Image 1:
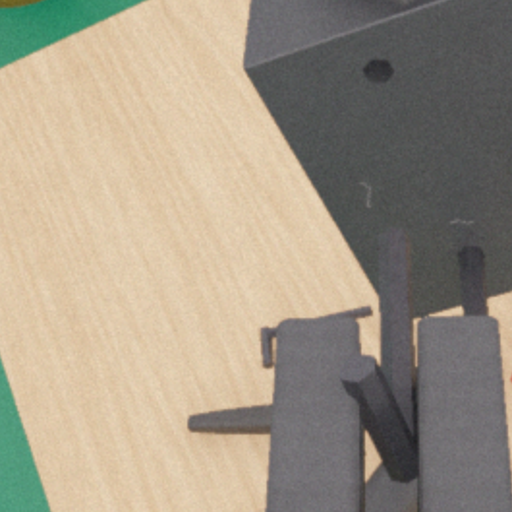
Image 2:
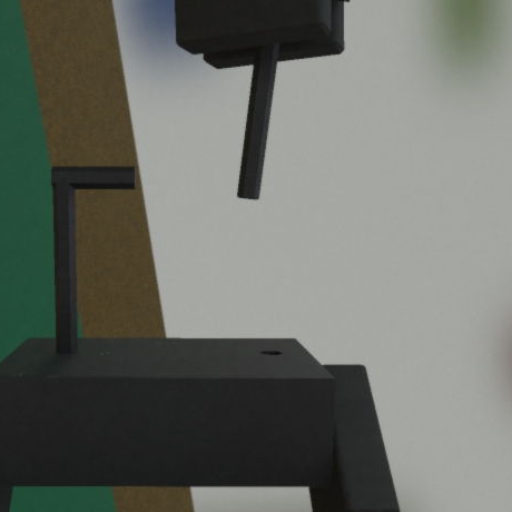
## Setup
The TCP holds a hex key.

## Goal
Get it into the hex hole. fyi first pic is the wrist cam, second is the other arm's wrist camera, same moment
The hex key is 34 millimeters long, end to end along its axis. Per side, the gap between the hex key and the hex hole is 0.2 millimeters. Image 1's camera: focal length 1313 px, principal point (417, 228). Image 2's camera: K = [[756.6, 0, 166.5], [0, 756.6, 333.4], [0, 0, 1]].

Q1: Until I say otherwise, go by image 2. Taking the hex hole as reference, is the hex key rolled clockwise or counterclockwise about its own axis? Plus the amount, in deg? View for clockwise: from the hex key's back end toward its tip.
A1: clockwise, 3 degrees
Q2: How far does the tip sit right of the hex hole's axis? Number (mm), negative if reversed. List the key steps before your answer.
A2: Tip at (247, 198), hex hole at (271, 352)
Gap along the axis ≈ 24.7 mm
Pushed straight in, it lands at (244, 352)
Its miss has a component of 26.2 px left
Scale that way ≈ 6.18 px/mm
Offset = 26.2 / 6.18 = 4.2 mm
Answer: -4.2
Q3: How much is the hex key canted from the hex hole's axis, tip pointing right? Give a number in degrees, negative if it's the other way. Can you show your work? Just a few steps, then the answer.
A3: Tip at (247, 198)
20 mm back along its center line: (264, 66)
If it were straight, that would be at (250, 66)
The difference has a component of 14.8 px right
At about 6.58 px/mm, that's 14.8 / 6.58 = 2.2 mm
Its back end leans asin(2.2 / 20) = 6° that way, so its tip points left
Answer: -6
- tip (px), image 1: (394, 238)
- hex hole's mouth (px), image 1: (378, 71)
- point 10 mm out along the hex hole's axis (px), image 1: (378, 123)
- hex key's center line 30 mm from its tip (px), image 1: (400, 439)
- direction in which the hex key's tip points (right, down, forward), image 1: [-0.03, -0.59, 0.80]
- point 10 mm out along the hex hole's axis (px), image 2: (272, 291)
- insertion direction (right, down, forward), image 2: [0.00, 0.99, 0.16]
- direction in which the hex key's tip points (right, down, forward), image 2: [-0.11, 0.97, 0.20]
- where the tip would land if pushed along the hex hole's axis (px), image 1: (391, 97)
